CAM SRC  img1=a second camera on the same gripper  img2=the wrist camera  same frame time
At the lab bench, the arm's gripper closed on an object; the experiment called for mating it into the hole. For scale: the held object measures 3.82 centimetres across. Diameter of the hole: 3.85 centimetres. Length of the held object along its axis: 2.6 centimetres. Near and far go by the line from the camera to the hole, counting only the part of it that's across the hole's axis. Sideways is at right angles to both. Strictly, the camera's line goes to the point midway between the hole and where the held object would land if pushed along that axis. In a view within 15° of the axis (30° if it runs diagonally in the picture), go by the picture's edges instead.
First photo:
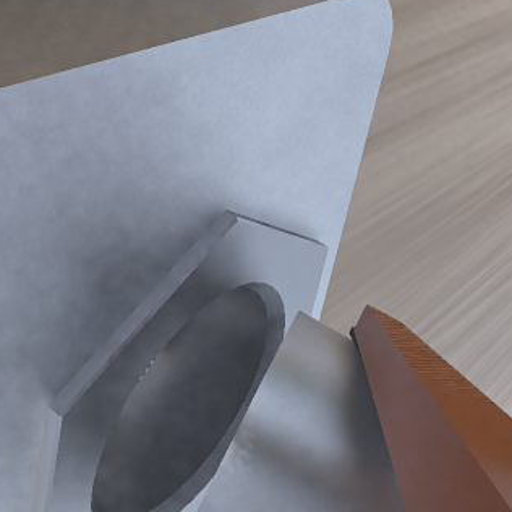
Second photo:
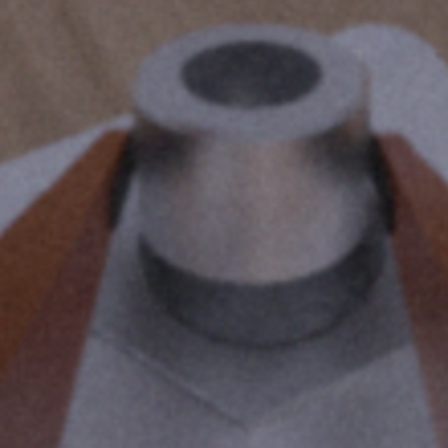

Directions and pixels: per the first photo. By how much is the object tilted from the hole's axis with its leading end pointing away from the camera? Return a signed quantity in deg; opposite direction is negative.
-20

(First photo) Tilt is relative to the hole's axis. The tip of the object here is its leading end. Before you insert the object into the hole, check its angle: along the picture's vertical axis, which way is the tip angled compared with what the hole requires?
Down

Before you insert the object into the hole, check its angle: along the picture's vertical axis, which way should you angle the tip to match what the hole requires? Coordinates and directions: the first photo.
Up

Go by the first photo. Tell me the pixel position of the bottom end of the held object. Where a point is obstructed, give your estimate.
[239, 430]

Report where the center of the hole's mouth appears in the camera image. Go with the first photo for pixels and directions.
[197, 411]

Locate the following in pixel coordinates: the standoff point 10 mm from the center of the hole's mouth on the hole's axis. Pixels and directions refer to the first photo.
[249, 452]

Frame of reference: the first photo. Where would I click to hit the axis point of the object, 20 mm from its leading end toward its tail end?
[365, 507]

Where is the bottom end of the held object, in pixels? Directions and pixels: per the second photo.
[252, 210]

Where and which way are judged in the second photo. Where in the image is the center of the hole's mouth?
[261, 235]

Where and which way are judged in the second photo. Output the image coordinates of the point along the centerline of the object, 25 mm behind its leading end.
[251, 80]

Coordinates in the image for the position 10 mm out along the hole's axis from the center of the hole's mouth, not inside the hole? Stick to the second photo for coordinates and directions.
[260, 202]

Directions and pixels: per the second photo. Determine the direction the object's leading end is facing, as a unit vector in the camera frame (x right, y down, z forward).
[0.02, 0.91, 0.42]

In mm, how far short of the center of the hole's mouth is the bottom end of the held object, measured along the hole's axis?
7 mm

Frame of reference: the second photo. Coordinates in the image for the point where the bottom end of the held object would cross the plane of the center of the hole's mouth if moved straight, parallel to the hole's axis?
[253, 233]

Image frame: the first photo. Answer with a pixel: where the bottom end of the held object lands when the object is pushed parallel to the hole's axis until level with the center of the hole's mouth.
[203, 402]

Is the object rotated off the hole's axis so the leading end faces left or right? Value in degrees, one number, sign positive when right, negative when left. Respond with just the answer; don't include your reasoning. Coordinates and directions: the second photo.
-1

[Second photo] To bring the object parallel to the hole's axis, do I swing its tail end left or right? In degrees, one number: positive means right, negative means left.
-1

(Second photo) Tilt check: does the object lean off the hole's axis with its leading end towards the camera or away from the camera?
towards

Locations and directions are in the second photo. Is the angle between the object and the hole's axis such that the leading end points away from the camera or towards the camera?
towards
